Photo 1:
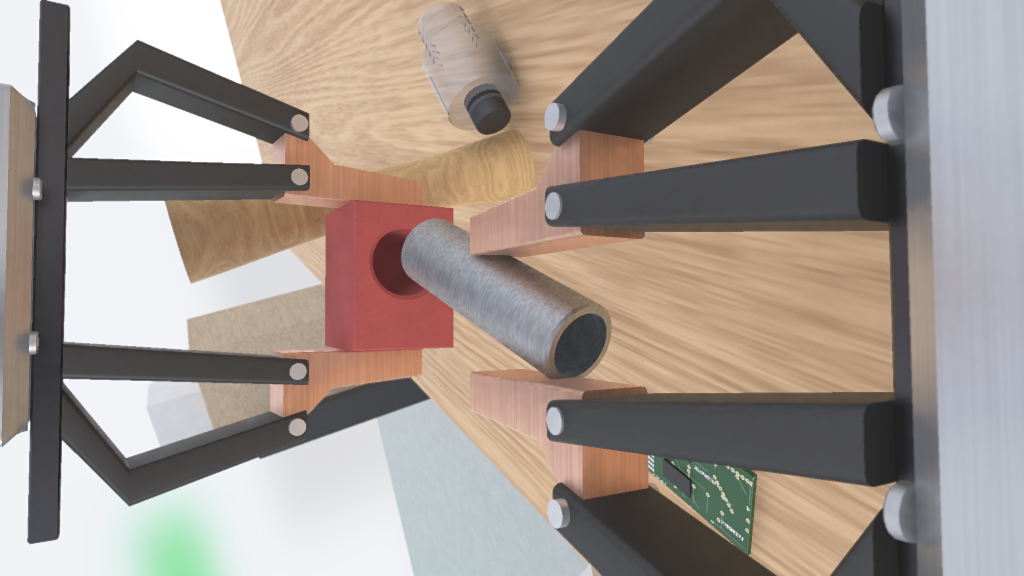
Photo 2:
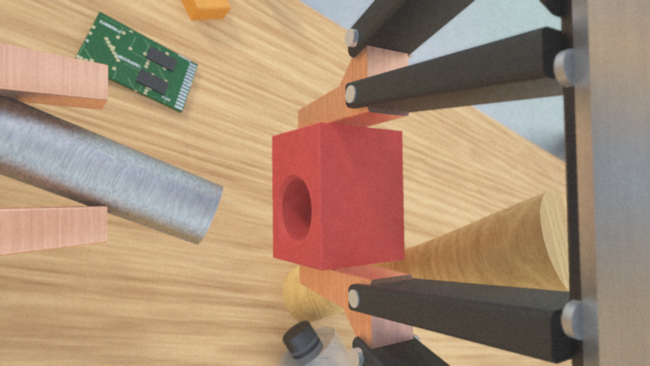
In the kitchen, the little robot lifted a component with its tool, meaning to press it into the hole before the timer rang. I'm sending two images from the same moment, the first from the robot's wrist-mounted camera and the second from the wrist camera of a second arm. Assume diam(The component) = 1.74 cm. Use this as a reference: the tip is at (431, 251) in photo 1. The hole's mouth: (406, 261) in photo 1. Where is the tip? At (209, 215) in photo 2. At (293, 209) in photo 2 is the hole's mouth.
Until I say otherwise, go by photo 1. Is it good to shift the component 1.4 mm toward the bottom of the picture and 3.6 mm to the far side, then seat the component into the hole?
Not yet. Tilt the component's tail end 25° toward the top of the picture and 5° to the near side, pivoting on its tip. Then make that move, and push it straight in.
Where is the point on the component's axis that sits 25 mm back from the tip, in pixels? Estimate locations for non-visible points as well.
(488, 286)
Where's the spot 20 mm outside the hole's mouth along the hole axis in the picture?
(432, 256)
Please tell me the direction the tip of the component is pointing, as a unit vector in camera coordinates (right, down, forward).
[-0.60, -0.36, 0.71]
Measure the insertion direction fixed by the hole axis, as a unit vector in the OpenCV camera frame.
[-0.49, 0.04, 0.87]
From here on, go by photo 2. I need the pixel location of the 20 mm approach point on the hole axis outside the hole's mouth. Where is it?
(233, 211)
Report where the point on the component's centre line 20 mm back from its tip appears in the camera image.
(136, 186)
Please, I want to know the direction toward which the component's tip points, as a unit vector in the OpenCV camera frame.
[0.85, 0.39, 0.34]
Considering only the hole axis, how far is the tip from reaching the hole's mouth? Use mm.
28.5 mm
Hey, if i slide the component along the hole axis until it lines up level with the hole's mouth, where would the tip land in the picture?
(299, 211)
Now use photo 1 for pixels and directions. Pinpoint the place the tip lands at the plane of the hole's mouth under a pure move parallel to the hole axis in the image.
(394, 259)
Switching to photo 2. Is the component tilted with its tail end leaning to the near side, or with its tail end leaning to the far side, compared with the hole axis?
Far side
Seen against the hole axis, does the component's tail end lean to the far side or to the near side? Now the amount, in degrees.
10° to the far side
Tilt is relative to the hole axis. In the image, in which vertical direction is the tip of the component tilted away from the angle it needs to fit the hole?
Down
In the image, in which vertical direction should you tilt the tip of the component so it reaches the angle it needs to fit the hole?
Up
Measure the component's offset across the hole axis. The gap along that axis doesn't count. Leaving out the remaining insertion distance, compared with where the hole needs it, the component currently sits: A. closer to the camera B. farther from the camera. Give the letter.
A
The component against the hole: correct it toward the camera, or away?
away
